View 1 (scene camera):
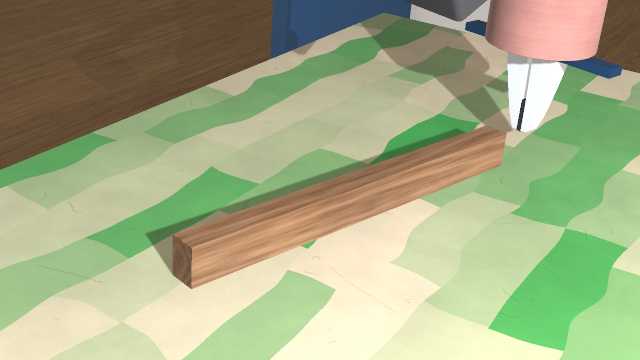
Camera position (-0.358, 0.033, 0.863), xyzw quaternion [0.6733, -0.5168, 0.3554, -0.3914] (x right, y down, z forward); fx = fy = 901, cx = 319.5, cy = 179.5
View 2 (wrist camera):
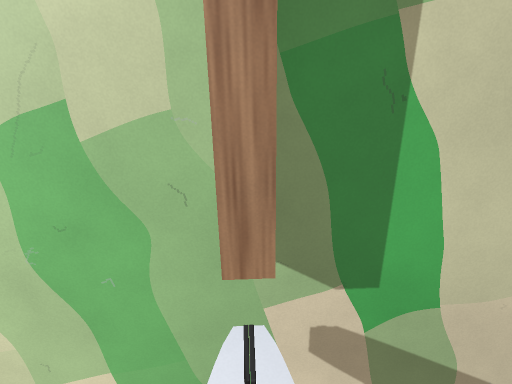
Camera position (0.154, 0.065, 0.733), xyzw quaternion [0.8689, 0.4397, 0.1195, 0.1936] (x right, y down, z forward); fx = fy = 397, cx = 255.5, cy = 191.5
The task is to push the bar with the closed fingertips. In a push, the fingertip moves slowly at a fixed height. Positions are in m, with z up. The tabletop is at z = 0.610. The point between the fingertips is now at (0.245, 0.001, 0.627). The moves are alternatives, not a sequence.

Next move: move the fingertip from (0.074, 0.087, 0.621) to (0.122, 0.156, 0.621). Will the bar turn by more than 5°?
Yes.

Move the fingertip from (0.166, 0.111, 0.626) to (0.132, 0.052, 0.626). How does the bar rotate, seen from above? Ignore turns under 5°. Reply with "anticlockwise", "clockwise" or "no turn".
clockwise

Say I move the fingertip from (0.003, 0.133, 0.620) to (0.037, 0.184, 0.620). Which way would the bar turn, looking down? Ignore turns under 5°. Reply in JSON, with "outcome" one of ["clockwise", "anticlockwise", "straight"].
{"outcome": "clockwise"}
